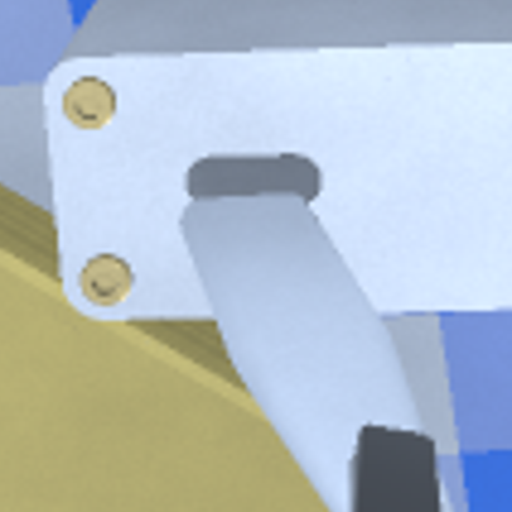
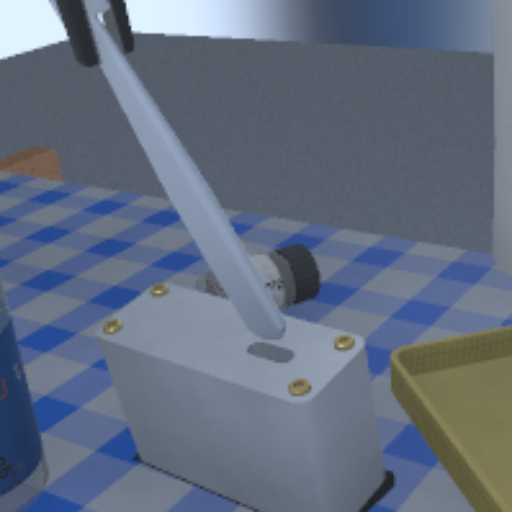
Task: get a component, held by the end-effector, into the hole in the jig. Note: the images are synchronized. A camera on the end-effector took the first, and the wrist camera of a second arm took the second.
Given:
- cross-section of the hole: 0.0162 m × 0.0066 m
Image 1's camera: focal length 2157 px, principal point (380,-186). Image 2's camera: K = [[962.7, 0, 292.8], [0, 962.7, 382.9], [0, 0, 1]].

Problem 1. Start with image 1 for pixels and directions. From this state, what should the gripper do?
Tilt the component's rear end 12° to the left and 12° further from the camera, pivoting on its leading end. Twist it 3° anticlockwise, as seen from its rear end. Shift the component 0.0016 m nearer to the camera. Then slide it straight in.
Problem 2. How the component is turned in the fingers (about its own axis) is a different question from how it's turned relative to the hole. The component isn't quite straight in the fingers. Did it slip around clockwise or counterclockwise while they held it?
It slipped around counterclockwise, 9 degrees.
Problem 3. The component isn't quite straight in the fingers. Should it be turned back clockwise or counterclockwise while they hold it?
It should be turned back clockwise, 9 degrees.
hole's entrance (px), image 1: (253,181)
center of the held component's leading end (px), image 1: (241,209)
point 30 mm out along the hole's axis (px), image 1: (218,292)
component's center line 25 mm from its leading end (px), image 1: (273,273)
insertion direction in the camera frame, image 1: [0.06, -0.22, 0.97]
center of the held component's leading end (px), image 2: (272,336)
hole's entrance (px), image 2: (270,352)
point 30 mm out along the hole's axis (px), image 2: (251,264)
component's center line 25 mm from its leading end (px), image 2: (232,266)
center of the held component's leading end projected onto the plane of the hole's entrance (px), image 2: (276,350)
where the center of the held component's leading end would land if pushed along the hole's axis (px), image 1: (246,192)
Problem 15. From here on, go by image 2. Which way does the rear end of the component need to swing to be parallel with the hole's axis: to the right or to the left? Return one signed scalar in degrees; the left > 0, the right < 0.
-16
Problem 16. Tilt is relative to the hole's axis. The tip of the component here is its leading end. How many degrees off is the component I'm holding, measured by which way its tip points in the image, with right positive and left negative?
16°
